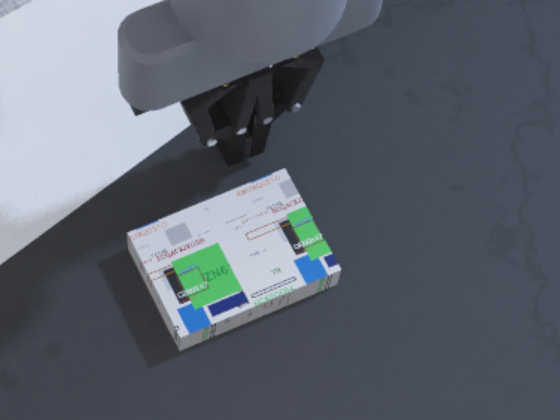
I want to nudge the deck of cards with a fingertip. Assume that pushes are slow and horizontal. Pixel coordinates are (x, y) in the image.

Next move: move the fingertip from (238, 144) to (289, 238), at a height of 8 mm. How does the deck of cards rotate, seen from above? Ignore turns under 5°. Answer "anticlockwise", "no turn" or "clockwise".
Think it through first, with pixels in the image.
In the image, it goes mostly down.
The center of mass is at (232, 258).
The push's line passes right of the center of mass.
Pushing down, right of the center of mass, turns it clockwise.
Answer: clockwise
